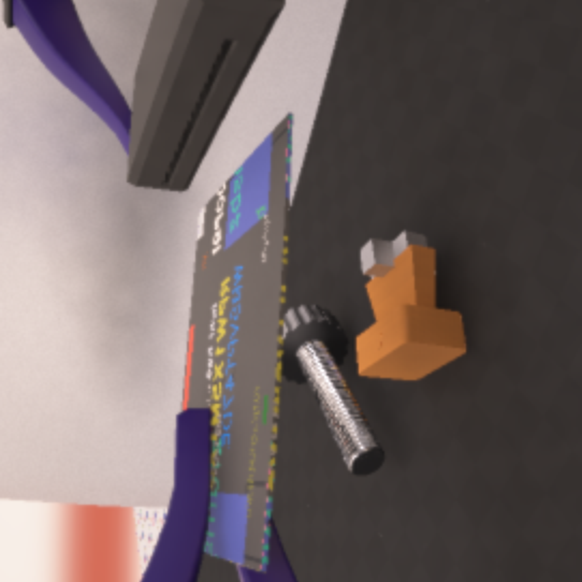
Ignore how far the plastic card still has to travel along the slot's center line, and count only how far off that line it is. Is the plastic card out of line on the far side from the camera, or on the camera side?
On the far side from the camera, 15.1 mm.
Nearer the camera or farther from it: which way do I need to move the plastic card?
Nearer the camera.
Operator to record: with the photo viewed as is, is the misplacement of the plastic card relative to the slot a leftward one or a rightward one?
Rightward
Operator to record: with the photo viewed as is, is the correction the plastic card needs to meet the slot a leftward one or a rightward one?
Leftward
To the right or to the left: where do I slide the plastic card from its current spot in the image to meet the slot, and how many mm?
To the left, 10.3 mm
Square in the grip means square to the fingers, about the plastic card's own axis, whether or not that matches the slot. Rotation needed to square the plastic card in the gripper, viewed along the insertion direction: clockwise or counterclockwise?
Counterclockwise
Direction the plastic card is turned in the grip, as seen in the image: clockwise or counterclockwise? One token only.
clockwise
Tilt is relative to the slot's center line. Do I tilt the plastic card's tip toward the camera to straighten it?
No.
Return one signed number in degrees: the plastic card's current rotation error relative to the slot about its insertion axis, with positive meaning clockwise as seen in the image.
4
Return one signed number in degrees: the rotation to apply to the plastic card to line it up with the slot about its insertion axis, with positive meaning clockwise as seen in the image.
-4
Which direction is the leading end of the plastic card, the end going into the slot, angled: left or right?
right
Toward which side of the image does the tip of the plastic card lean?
Right
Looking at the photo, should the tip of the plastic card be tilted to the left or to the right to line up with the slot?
To the left.
